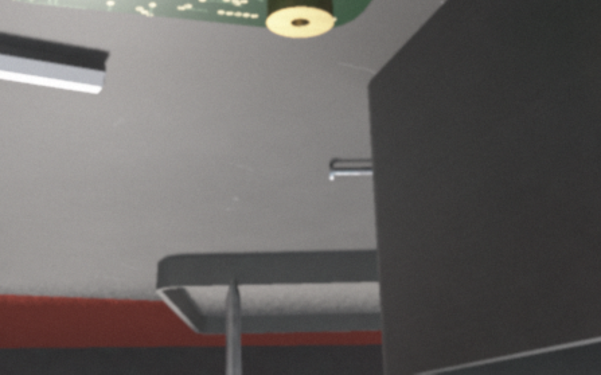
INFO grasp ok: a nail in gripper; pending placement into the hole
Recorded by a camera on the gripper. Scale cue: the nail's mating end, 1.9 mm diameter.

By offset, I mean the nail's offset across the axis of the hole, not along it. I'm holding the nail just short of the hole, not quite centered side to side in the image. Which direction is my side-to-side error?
Leftward.

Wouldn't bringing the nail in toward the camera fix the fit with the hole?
Yes
